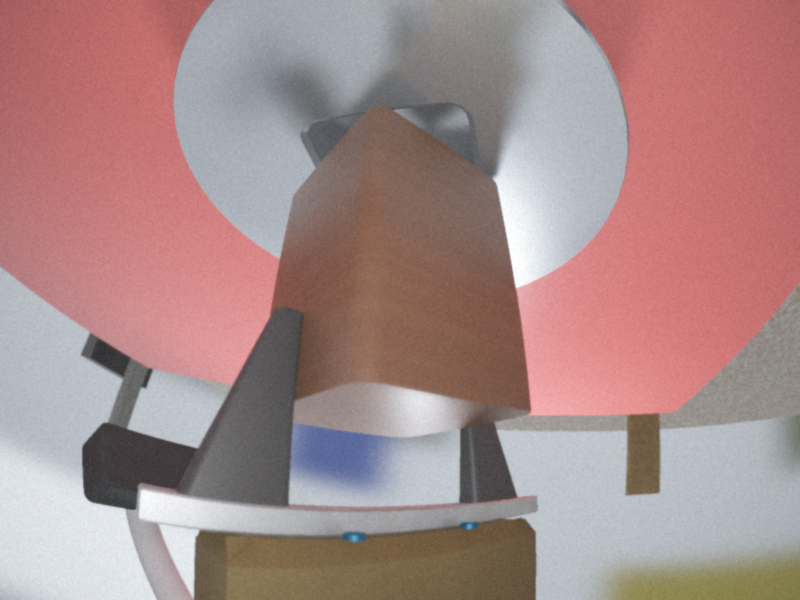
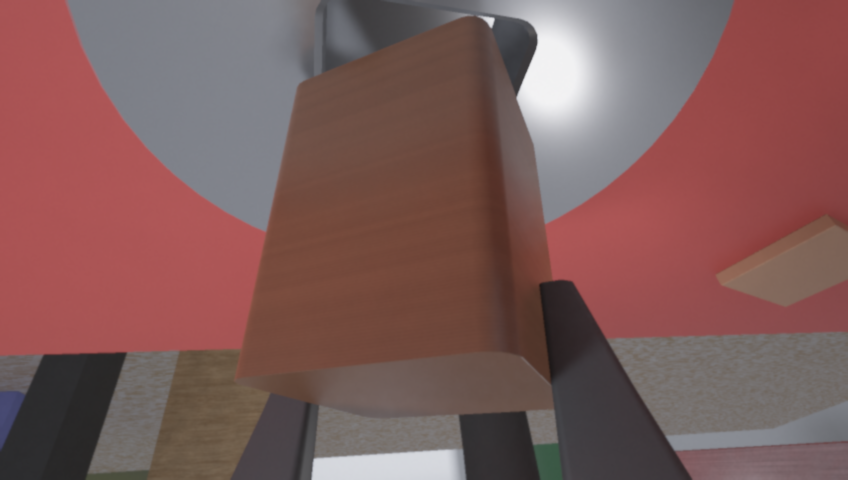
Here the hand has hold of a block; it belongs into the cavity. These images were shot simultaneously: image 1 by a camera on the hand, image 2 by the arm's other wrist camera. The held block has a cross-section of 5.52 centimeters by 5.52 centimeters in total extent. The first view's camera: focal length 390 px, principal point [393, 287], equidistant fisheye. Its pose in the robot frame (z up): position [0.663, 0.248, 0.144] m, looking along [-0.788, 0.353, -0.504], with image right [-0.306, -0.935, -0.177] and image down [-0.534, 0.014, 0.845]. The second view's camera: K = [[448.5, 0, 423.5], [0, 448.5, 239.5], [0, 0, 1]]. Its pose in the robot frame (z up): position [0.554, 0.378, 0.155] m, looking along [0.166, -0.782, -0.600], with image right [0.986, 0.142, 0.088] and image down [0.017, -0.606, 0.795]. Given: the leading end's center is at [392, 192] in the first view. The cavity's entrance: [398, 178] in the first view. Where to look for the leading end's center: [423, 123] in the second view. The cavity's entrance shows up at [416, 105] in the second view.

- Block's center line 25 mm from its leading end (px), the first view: [391, 250]
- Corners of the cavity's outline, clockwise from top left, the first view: [300, 127], [465, 106], [482, 227], [353, 230]
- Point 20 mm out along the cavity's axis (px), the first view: [388, 218]
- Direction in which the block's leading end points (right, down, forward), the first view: [0.01, -0.87, 0.49]
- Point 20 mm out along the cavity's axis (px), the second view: [421, 149]
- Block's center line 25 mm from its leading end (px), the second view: [422, 193]
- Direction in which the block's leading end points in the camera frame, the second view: [0.01, -0.87, 0.49]
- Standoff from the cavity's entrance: 9 mm
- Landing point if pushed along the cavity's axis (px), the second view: [421, 105]
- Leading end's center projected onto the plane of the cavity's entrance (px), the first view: [397, 175]
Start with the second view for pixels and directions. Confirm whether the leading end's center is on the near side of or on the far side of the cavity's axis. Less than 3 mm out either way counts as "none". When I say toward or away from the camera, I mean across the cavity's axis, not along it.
none
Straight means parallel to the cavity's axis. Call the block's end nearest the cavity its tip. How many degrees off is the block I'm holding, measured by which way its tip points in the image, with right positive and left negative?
6°
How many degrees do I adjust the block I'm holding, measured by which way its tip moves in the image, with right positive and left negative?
-6°
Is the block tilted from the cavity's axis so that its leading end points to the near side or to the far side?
Near side
